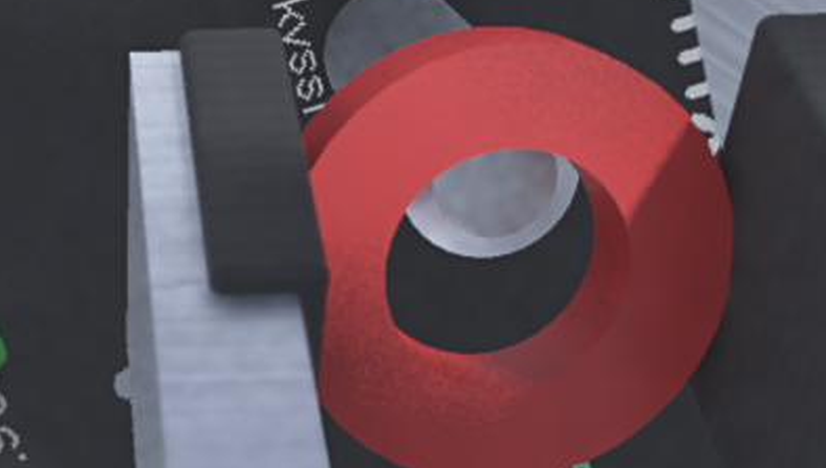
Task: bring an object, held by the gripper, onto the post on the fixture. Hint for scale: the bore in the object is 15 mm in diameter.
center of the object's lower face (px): x=478, y=242
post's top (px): x=494, y=178
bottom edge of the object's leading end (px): x=463, y=444
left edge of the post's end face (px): x=432, y=178
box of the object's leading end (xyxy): [264, 28, 691, 442]
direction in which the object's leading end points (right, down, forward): [-0.04, -0.31, 0.95]
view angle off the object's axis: 21.6°
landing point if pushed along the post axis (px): x=474, y=237
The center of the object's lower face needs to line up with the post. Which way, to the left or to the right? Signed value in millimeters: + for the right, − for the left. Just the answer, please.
1.0
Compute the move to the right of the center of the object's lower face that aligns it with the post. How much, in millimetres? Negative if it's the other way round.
1.0
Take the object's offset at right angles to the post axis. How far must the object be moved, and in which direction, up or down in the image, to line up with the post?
3.9 mm up
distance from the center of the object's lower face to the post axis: 4.0 mm
